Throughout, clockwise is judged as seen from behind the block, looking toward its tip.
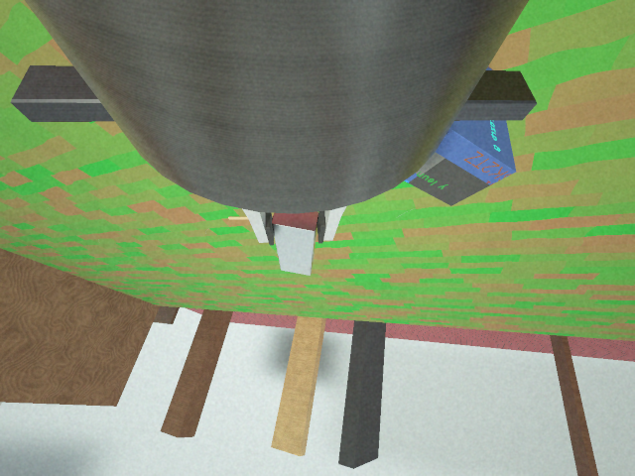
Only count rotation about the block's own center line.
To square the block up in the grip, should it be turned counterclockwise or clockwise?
Counterclockwise
